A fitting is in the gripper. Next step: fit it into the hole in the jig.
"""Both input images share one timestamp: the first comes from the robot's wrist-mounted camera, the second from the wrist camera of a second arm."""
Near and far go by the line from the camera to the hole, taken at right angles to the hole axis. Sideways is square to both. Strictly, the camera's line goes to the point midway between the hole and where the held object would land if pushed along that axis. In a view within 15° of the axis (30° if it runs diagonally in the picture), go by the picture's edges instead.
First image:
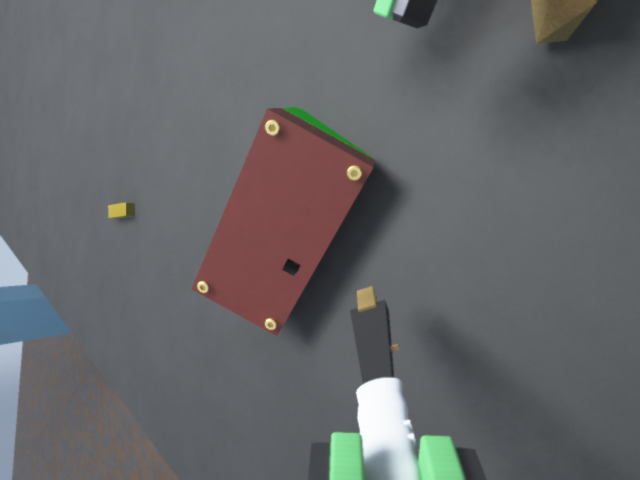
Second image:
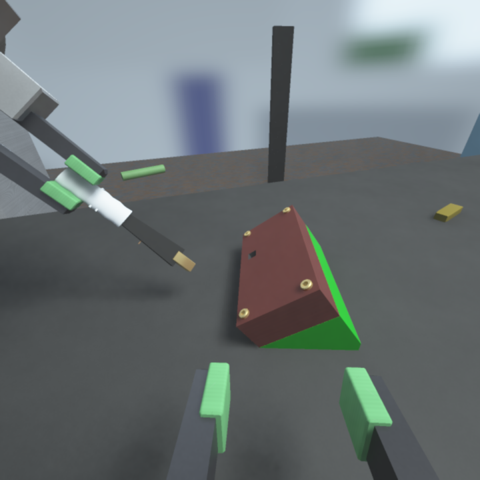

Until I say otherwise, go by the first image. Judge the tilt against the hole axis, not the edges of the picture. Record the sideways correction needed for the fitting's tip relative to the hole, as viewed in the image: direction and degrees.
Right, 6.5°
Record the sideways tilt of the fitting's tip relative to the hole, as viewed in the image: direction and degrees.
Left, 6.5°
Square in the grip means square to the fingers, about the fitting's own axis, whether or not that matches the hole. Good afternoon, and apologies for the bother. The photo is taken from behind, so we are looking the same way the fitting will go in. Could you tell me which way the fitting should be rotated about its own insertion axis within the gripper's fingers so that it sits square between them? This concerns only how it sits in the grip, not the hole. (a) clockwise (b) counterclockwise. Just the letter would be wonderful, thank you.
a
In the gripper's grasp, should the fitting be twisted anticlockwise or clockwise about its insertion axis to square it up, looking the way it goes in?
Clockwise
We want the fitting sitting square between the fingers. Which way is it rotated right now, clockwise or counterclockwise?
Right now it's rotated counterclockwise, by 20.2°.
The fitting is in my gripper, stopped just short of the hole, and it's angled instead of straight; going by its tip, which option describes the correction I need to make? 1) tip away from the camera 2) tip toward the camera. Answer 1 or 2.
2
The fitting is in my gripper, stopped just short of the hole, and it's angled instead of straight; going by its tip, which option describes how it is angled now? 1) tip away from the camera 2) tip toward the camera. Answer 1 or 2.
1
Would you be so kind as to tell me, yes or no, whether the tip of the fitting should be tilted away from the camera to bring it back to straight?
No
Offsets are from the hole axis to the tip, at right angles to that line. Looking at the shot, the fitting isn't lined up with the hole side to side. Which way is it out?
Right
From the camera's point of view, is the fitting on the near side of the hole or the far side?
The near side.
